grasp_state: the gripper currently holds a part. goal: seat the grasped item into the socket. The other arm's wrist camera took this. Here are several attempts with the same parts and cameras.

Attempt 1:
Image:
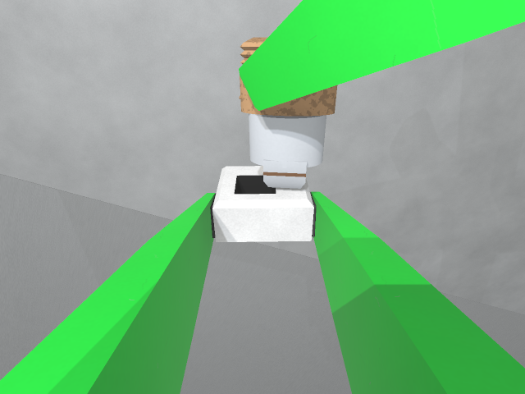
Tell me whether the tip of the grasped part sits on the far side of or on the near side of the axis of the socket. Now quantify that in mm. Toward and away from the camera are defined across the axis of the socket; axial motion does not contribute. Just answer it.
1 mm to the near side

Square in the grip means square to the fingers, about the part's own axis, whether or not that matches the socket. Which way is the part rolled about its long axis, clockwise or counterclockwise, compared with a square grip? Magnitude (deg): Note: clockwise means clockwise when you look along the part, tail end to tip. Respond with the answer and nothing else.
25° counterclockwise

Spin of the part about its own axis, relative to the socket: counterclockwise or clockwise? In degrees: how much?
7° clockwise

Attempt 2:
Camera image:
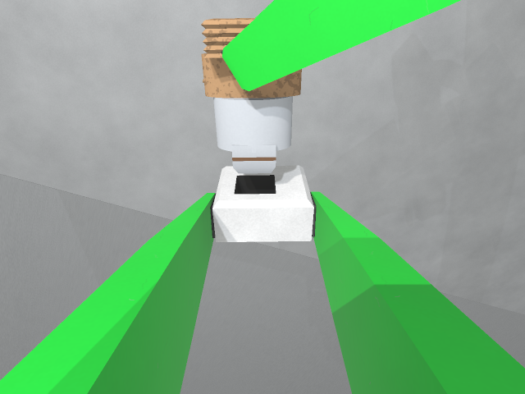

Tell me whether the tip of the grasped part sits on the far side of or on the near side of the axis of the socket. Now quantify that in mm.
0 mm

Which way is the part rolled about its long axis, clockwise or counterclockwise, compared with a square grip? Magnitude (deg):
0°

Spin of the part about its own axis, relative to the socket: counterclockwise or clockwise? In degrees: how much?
0°

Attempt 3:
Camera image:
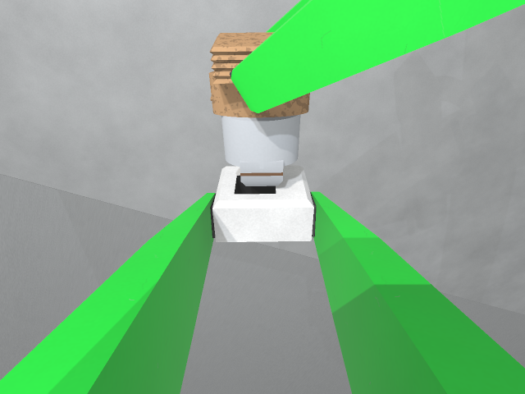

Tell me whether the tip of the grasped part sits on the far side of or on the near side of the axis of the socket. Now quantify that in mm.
0 mm

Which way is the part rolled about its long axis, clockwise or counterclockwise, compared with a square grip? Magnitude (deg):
0°

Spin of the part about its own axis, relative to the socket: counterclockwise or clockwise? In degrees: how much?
0°

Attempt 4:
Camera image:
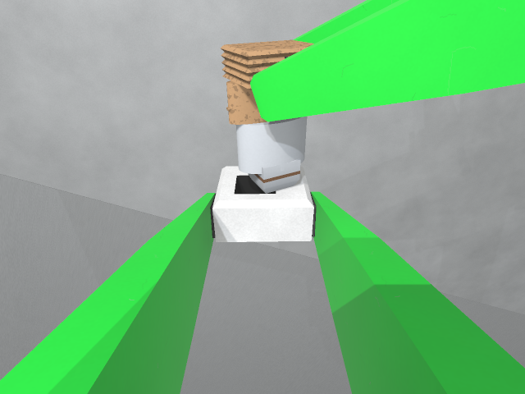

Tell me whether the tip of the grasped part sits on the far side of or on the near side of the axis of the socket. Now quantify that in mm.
0 mm

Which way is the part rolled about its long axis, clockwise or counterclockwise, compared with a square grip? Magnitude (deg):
26° counterclockwise

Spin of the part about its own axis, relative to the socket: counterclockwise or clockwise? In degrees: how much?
26° counterclockwise

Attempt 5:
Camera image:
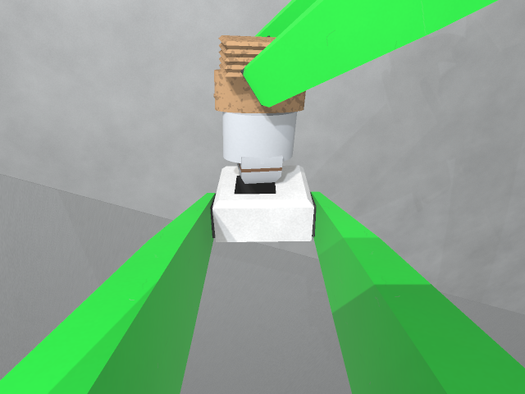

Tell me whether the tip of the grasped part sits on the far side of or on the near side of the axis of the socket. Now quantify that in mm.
4 mm to the far side

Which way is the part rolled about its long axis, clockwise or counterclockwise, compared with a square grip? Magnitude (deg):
0°

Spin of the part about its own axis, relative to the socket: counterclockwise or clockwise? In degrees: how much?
11° counterclockwise

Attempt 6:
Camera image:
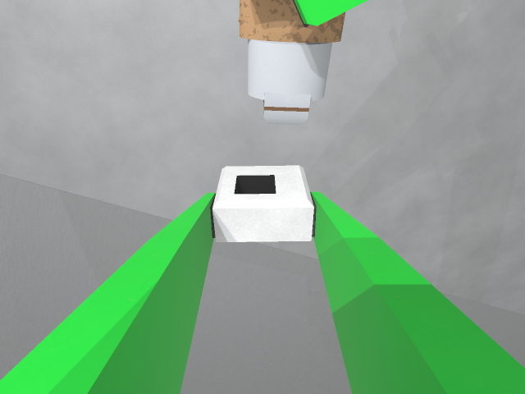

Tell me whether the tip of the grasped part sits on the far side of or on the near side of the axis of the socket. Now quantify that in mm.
7 mm to the far side

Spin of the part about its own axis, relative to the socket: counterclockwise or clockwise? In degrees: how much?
0°
